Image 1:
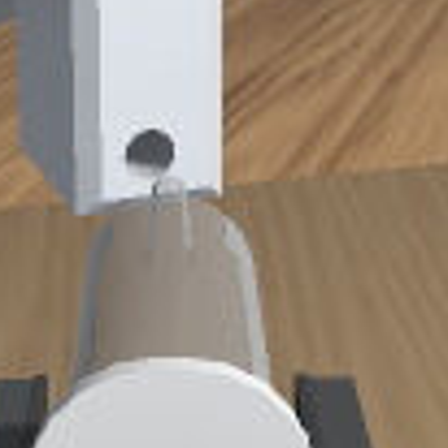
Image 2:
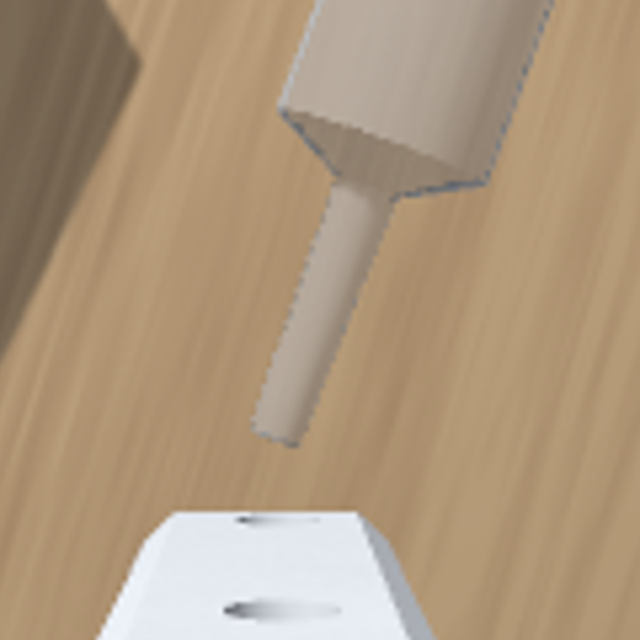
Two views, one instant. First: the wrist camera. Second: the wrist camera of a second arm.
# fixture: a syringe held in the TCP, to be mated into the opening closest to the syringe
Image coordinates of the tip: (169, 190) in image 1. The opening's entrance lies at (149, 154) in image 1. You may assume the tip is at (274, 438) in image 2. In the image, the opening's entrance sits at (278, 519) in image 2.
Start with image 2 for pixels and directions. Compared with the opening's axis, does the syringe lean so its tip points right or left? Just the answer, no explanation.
left
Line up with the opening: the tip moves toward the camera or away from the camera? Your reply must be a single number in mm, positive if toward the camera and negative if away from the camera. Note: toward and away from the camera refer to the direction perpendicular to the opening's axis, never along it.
2.3
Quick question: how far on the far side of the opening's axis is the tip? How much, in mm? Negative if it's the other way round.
2.3
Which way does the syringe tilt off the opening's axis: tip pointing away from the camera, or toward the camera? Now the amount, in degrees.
0°
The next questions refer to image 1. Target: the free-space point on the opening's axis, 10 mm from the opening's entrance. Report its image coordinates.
(182, 185)
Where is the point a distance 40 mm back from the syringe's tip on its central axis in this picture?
(170, 366)
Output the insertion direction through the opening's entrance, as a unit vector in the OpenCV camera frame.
[-0.34, -0.19, 0.92]
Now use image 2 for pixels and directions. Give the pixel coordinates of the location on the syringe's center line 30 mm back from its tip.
(420, 40)
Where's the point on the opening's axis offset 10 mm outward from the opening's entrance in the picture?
(278, 374)
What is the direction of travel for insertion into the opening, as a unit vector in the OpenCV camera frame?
[0.00, 1.00, -0.04]
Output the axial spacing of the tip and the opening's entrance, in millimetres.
5.4 mm
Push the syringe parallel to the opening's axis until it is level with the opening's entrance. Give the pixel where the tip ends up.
(274, 515)
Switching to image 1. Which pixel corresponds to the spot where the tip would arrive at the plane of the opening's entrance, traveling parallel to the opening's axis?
(152, 173)
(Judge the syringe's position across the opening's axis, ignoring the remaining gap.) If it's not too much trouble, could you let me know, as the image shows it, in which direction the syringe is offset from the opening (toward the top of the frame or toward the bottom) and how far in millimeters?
Toward the bottom of the frame, 2.3 mm
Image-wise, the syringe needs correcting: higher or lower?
Higher
